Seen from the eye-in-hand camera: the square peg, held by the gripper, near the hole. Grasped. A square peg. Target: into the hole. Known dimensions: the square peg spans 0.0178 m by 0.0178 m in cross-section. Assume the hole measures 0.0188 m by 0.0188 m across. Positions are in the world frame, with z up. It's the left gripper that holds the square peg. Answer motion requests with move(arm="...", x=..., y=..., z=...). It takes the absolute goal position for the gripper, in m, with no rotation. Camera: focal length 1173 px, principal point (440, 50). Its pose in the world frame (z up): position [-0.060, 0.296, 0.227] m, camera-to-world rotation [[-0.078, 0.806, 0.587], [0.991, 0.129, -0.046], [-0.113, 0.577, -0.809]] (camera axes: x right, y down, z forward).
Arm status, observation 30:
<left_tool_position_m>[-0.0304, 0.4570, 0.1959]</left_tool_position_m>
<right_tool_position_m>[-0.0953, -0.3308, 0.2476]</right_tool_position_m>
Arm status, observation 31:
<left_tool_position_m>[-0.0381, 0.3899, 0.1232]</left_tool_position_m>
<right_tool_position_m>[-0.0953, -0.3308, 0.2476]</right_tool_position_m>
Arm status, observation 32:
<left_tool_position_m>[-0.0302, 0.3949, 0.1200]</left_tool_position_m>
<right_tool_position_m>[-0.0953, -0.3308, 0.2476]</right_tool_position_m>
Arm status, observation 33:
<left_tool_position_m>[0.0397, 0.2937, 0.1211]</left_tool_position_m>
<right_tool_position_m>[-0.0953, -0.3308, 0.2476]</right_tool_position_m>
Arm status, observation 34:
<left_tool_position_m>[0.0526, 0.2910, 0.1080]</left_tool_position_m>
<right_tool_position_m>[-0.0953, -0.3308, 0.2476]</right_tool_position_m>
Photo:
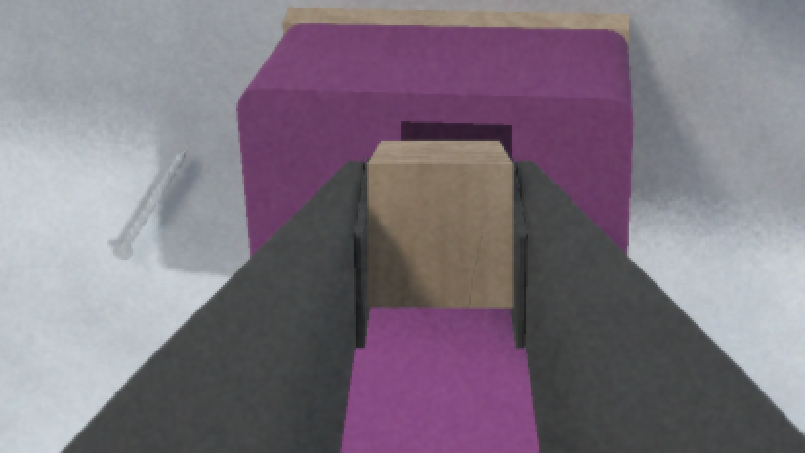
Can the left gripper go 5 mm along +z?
move(arm="left", x=0.0526, y=0.2910, z=0.1130)
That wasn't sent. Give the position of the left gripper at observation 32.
[-0.0302, 0.3949, 0.1200]
